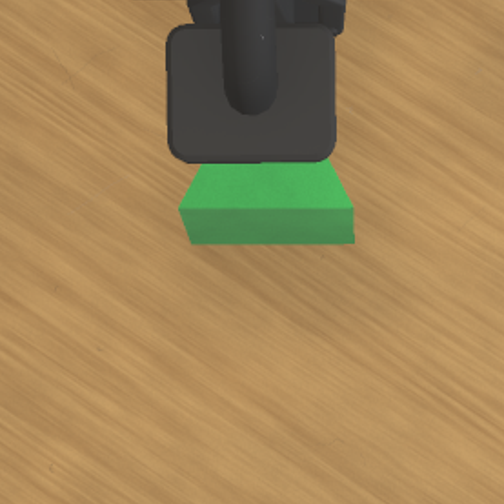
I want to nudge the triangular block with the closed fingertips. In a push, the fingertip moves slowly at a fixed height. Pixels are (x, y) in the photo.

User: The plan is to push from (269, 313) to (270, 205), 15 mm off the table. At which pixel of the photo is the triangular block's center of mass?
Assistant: (270, 172)

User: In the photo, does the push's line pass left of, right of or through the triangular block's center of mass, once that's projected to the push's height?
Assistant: Through it

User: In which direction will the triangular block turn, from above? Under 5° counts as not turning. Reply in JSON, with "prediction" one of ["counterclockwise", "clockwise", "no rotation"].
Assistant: {"prediction": "no rotation"}
